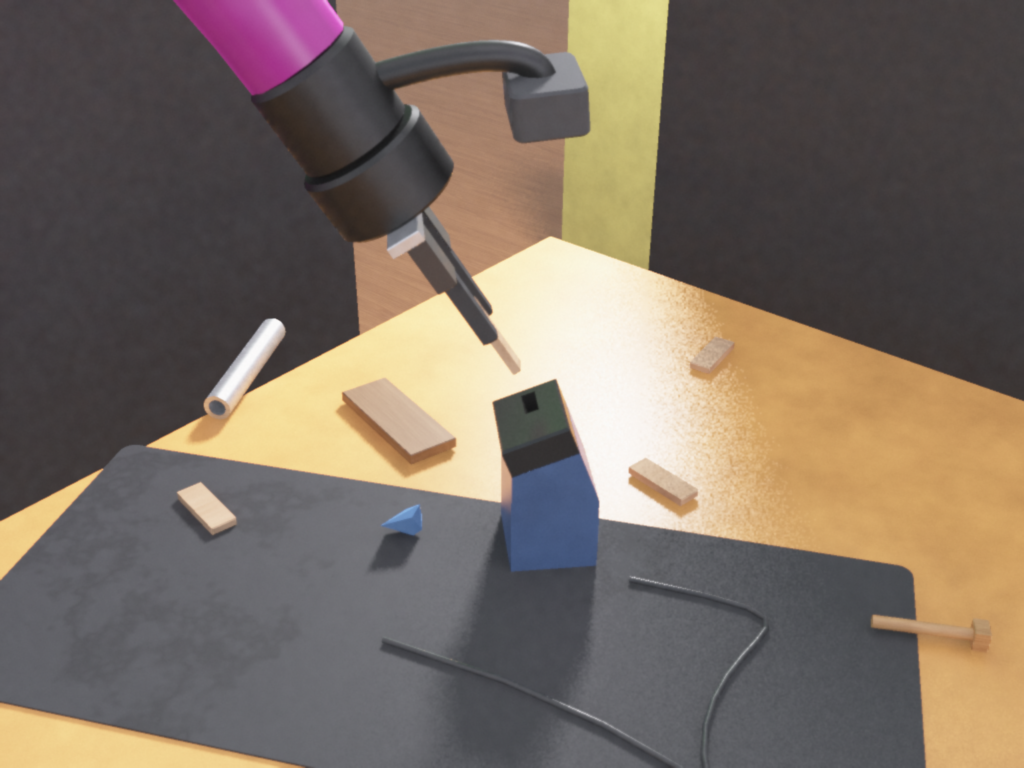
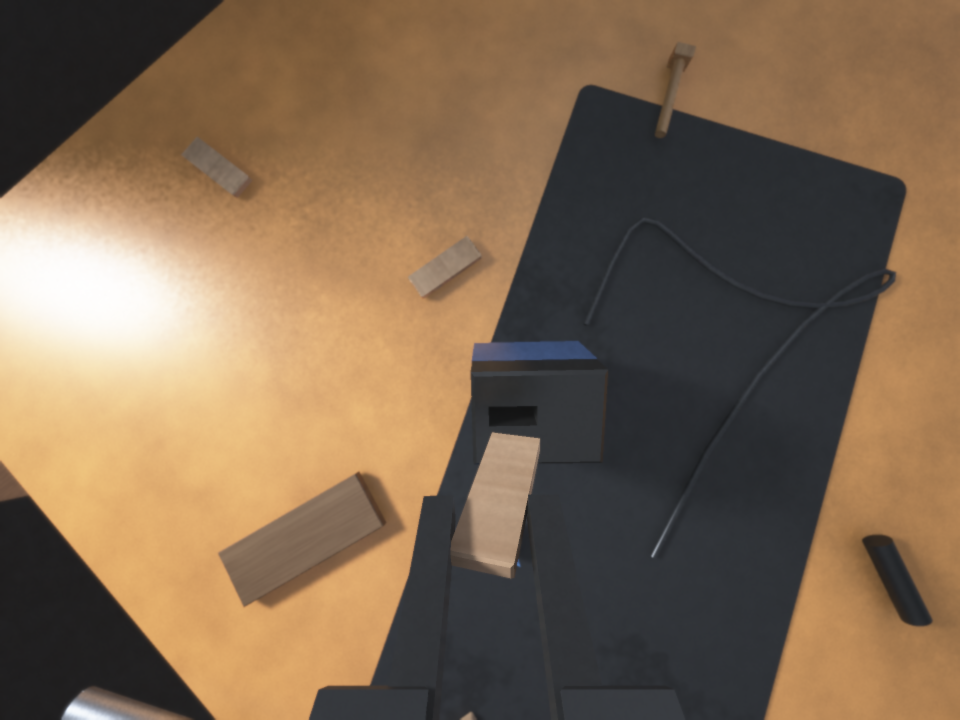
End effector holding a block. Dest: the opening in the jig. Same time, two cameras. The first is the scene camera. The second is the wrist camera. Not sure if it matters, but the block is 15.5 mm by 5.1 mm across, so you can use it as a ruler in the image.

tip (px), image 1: (517,369)
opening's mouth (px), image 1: (529,402)
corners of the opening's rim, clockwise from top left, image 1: (520,396), (534,391), (539,409), (524,414)
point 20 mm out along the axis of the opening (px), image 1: (517,373)
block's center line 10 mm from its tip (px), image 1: (507,354)
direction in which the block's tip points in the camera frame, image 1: [0.56, 0.78, 0.26]
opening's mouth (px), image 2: (513,416)
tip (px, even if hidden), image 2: (516,440)
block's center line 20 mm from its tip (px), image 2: (503,486)
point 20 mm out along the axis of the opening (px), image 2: (517,439)
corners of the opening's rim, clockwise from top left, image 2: (488,406), (537,405), (537,425), (488,426)
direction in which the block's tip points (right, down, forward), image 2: [0.26, -0.47, 0.84]
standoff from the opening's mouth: 22.3 mm
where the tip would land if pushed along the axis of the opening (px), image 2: (511,413)
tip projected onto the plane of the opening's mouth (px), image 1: (531,401)

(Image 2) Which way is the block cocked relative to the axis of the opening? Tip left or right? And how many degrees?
16 deg right

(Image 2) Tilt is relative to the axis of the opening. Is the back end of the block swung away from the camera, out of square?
Yes
